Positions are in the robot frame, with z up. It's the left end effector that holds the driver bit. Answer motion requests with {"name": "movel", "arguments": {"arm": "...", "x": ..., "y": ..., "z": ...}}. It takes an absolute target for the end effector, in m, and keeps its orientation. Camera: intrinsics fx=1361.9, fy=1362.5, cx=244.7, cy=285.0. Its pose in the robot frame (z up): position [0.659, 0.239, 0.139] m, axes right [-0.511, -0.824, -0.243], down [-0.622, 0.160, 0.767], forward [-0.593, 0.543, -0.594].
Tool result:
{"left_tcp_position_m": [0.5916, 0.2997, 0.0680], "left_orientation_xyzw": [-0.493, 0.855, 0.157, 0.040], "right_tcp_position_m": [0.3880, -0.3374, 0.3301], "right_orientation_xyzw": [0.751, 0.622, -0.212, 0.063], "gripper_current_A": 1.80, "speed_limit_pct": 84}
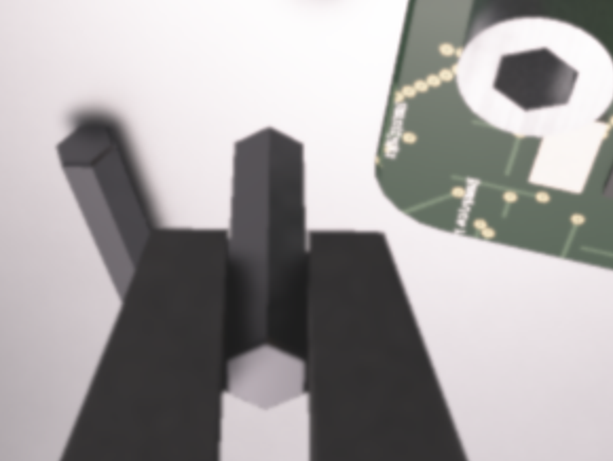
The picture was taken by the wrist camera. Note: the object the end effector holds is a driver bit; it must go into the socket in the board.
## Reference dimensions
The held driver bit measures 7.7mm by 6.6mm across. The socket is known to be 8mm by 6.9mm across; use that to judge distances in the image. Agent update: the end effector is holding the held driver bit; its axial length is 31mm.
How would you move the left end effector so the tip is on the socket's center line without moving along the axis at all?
{"name": "movel", "arguments": {"arm": "left", "x": 0.5898, "y": 0.2740, "z": 0.0680}}
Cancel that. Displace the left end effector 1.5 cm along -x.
{"name": "movel", "arguments": {"arm": "left", "x": 0.5766, "y": 0.2997, "z": 0.0680}}
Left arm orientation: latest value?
[-0.493, 0.855, 0.157, 0.040]
